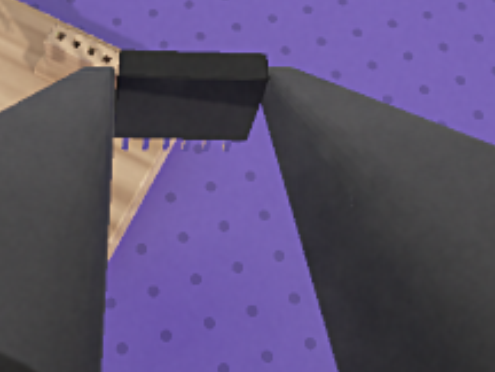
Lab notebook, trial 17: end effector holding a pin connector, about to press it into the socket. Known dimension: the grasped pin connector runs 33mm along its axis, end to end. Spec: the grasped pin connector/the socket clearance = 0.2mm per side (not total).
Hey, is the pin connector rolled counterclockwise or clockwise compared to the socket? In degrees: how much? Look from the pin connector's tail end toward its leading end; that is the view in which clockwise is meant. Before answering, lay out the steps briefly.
Across its leading end, its midline runs from [121, 146] to [228, 149]
Matched to the socket, that would run from [128, 123] to [223, 173]
So it's rolled about 28° counterclockwise
Answer: counterclockwise, 28 deg
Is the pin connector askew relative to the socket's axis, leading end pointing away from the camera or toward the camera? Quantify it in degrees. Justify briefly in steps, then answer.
If it were straight, the pin connector would be seen about 24° from end-on
It's seen about 22° from end-on
Its tail end leans 24 - 22 = 2° toward the camera, so its leading end points away from the camera
Answer: away, 2 deg
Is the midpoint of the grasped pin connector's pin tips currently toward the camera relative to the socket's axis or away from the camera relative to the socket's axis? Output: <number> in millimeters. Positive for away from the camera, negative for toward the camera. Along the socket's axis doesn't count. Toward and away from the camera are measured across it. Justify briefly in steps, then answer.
Leading end at [175, 148], socket at [98, 54]
Gap along the axis ≈ 10.7 mm
Pushed straight in, it lands at [173, 172]
Its miss has a component of 118.0 px toward the camera
Scale that way ≈ 4.86 px/mm
Offset = 118.0 / 4.86 = 24.3 mm
Answer: -24.3
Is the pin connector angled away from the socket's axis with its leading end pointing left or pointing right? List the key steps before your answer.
Leading end at [175, 148]
30 mm back along its center line: [192, 72]
If it were straight, that would be at [181, 64]
The difference has a component of 11.0 px right
At about 6.66 px/mm, that's 11.0 / 6.66 = 1.7 mm
Its tail end leans asin(1.7 / 30) = 3° that way, so its leading end points left
Answer: left
